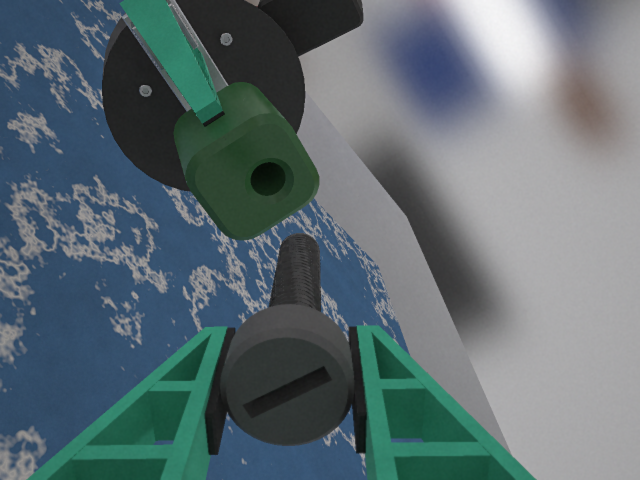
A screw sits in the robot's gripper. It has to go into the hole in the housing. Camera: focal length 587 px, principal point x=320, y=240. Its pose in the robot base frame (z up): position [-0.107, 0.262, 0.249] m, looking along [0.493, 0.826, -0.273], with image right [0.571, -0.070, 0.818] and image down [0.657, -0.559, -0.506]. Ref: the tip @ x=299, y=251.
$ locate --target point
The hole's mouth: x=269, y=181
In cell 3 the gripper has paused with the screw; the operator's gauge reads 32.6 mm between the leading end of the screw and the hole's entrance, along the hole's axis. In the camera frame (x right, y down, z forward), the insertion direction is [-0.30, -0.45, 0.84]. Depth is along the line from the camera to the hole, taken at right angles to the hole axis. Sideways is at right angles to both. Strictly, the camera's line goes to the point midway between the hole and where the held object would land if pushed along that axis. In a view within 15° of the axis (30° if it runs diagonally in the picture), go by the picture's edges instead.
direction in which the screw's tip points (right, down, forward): [0.00, -0.30, 0.96]
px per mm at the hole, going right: 3.5

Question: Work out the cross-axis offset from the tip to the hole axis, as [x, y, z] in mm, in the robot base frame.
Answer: [-4.1, 0.6, 3.2]

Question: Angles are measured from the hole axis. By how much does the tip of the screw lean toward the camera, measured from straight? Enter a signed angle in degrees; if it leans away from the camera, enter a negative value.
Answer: -17°

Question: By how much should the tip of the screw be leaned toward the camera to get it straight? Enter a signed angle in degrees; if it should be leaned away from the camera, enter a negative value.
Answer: 17°
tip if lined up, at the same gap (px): x=300, y=232

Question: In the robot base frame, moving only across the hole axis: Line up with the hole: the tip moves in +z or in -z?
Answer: +z
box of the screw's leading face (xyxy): [280, 232, 319, 270]
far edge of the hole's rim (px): x=277, y=195

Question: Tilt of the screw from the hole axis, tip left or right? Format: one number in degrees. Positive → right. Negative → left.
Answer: 10

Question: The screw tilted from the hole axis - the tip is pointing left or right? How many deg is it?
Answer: 10° right

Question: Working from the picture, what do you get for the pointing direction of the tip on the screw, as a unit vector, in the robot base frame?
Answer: [0.27, 0.95, -0.11]

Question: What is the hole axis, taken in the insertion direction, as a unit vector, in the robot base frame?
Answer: [-0.05, 0.97, -0.24]

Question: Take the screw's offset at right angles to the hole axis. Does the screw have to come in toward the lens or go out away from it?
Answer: in

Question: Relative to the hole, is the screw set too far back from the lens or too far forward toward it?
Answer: Too far back from the lens, 4.6 mm.
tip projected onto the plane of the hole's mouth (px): x=269, y=198
